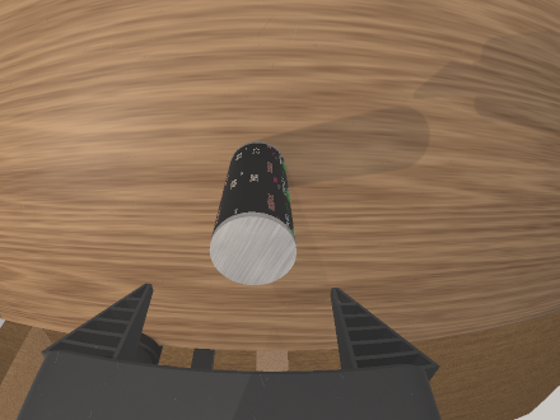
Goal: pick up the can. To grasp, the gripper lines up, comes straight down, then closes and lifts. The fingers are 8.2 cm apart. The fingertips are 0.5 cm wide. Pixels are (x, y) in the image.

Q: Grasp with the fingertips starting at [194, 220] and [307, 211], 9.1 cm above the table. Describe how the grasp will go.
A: It's held firmly, and lifts cleanly.
